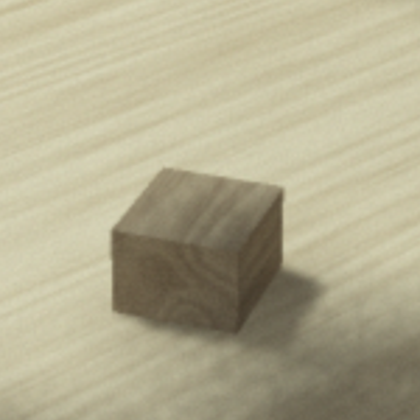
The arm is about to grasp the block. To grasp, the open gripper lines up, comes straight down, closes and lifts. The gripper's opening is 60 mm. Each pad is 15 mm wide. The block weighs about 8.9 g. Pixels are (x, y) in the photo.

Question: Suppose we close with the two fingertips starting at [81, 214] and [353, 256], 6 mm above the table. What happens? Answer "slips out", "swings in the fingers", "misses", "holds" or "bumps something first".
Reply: holds
